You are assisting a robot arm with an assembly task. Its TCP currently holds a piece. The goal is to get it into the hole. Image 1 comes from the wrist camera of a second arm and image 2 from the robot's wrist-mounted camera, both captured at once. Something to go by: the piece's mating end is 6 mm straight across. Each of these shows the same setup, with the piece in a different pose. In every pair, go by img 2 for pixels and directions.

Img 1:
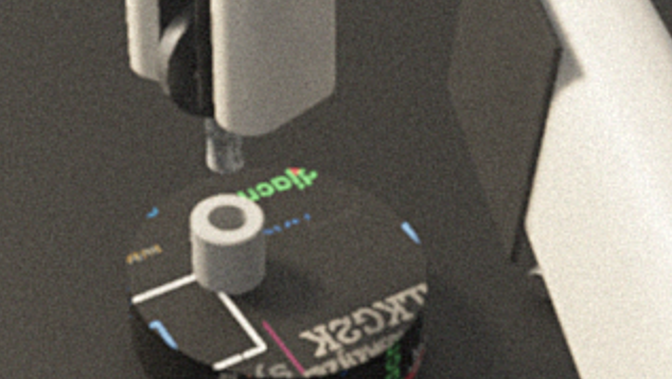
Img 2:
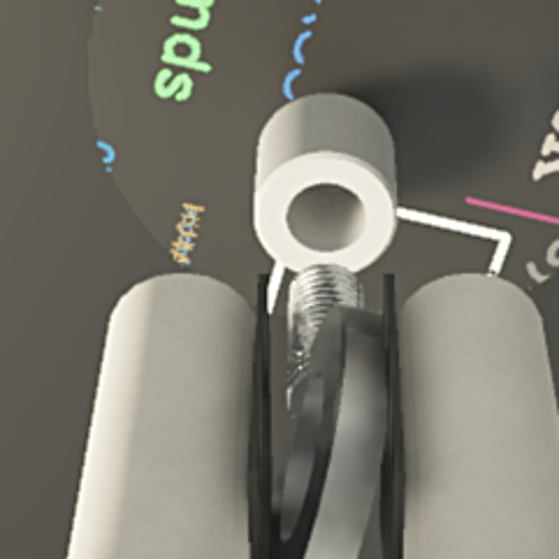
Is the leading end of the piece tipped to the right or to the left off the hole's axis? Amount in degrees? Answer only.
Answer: 0°

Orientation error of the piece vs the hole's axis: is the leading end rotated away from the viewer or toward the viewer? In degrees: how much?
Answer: 0°

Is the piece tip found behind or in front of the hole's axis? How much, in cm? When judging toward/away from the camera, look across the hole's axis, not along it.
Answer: 0.00 cm

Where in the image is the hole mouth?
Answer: (326, 217)

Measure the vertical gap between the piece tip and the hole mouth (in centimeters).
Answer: 1.19 cm

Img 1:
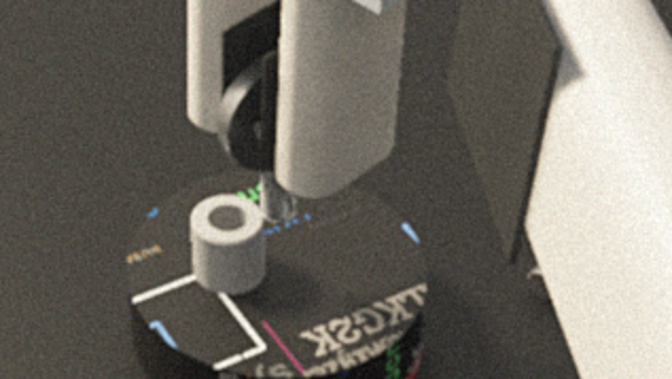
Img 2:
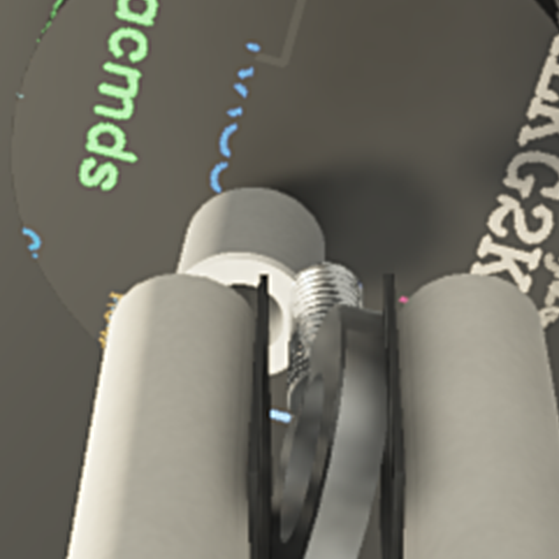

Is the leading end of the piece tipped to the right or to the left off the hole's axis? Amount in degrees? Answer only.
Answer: left, 4°

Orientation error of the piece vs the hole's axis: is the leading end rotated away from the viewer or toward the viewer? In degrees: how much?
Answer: 0°

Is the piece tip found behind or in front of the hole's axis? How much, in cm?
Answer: in front, 0.57 cm

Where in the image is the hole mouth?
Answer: (242, 318)

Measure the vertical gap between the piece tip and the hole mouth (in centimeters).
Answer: 0.30 cm

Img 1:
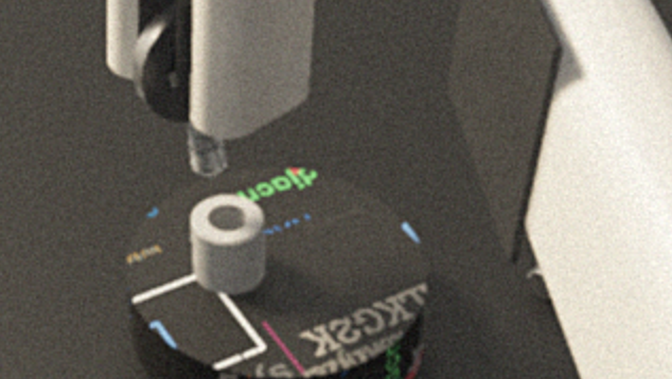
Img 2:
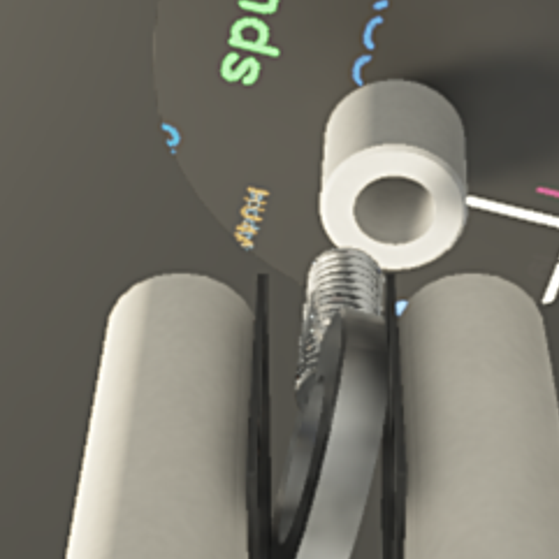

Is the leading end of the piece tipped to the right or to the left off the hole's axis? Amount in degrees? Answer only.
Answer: right, 2°

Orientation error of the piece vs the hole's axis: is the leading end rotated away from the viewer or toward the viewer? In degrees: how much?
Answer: toward, 3°

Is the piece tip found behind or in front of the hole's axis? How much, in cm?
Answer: behind, 0.03 cm

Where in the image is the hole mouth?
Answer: (394, 210)

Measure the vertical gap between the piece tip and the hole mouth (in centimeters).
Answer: 0.93 cm

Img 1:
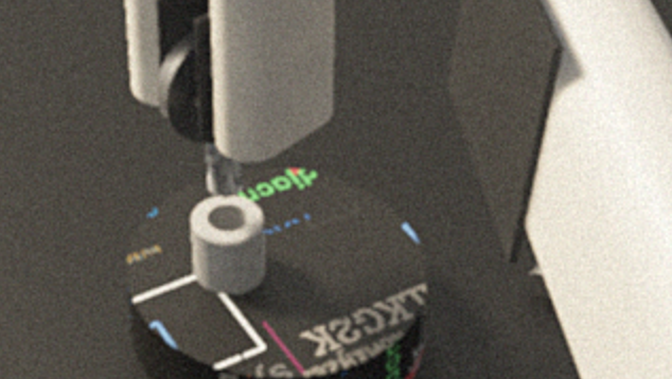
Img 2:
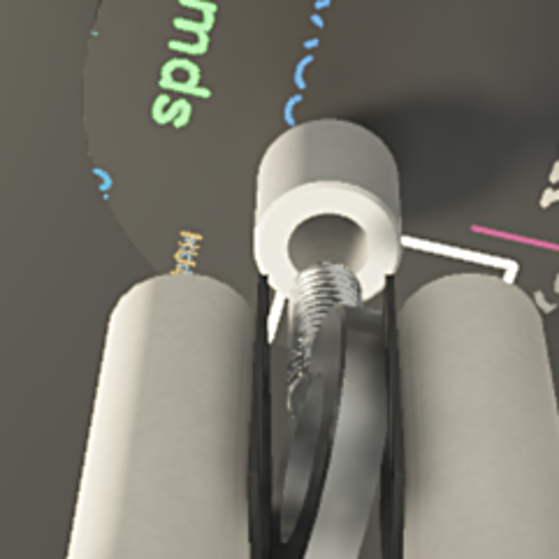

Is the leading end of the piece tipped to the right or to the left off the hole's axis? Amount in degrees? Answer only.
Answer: 0°

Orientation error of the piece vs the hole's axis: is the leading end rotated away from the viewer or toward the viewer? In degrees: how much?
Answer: 0°

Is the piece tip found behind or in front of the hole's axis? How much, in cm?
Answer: behind, 0.01 cm

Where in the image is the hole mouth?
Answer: (328, 248)

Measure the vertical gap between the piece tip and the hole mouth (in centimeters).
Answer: 0.67 cm

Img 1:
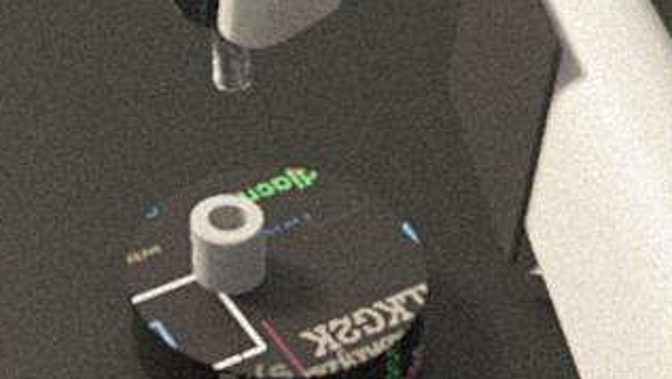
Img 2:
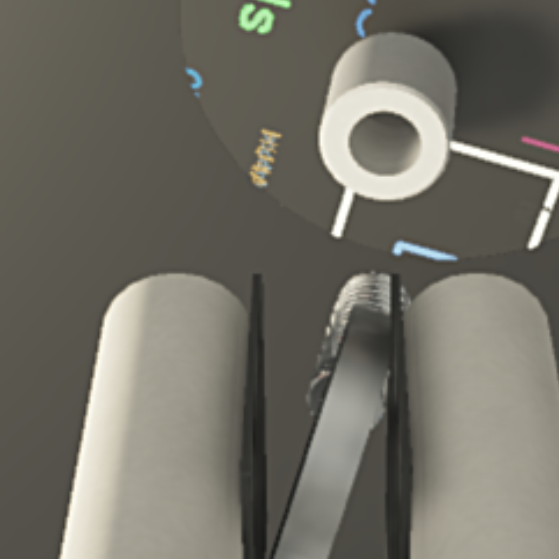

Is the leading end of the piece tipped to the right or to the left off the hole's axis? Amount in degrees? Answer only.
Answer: right, 4°

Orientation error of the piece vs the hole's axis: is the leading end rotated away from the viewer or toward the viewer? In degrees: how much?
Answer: away, 2°

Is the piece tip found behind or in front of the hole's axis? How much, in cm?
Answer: in front, 0.09 cm

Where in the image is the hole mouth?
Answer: (384, 144)

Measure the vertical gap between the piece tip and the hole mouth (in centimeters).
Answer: 2.89 cm
